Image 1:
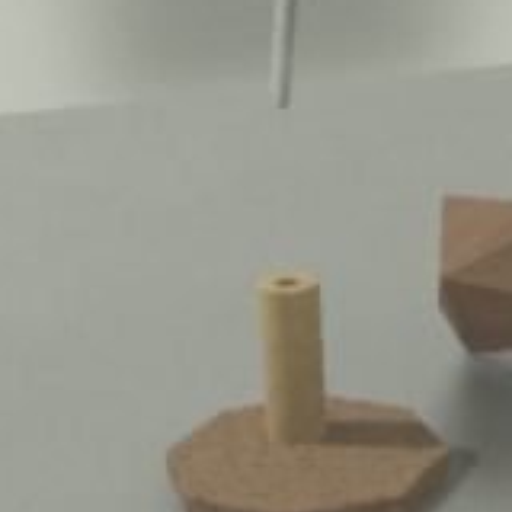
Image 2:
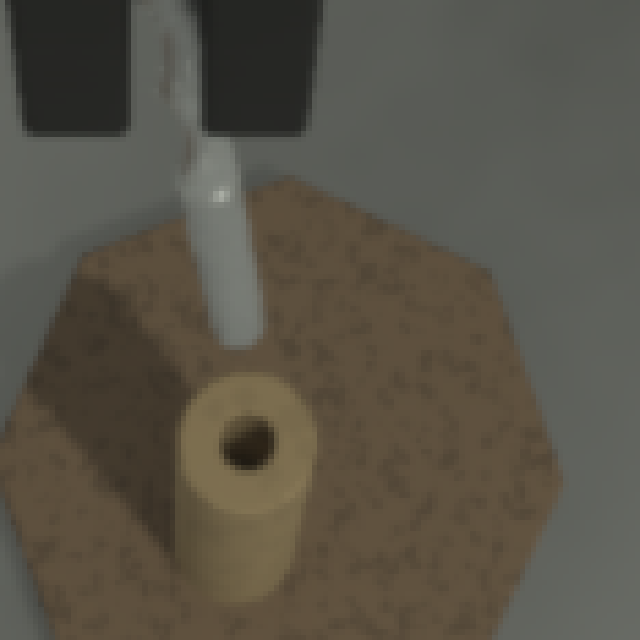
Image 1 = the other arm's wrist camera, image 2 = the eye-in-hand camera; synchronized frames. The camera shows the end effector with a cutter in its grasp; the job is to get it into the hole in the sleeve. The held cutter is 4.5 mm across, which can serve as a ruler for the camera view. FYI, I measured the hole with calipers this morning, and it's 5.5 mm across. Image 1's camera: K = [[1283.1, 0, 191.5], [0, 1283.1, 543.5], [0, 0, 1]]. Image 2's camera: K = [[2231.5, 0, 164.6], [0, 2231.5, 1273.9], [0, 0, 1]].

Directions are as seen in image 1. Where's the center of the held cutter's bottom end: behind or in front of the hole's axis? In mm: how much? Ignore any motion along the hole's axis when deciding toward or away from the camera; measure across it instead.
behind, 2.9 mm

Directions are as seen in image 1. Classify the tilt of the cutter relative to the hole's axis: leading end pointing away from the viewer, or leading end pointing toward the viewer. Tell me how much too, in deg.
toward, 2 degrees

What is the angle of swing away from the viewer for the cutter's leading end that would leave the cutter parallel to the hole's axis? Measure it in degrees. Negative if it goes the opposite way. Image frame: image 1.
2

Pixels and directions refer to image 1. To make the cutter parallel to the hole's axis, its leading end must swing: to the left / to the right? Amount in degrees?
right, 8 degrees

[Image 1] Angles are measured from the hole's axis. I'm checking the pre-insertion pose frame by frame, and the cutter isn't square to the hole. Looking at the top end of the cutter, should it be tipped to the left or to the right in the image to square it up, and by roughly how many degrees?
To the left, about 8°

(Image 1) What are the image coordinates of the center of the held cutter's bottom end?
[279, 107]

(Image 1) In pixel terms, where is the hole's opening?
[288, 281]

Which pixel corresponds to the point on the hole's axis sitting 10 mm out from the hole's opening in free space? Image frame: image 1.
[286, 237]

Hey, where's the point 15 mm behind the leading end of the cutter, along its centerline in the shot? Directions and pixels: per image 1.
[285, 31]

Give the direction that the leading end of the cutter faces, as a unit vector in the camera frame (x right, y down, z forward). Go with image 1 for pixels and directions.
[-0.04, 0.89, 0.45]

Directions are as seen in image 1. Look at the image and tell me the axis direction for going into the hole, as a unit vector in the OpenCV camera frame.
[0.09, 0.87, 0.48]

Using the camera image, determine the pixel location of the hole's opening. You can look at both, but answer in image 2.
[247, 441]

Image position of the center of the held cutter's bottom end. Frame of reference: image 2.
[238, 323]

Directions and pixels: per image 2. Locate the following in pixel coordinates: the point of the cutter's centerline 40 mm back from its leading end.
[182, 61]

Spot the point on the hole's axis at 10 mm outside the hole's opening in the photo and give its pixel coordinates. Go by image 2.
[251, 407]

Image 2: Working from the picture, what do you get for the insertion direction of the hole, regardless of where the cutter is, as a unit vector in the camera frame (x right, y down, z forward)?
[0.00, -0.06, 1.00]

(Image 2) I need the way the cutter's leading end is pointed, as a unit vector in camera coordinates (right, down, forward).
[0.12, 0.00, 0.99]

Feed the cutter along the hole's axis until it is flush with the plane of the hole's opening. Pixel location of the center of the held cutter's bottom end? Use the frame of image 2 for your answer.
[225, 462]

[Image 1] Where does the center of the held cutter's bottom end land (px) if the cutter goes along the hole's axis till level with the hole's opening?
[289, 277]
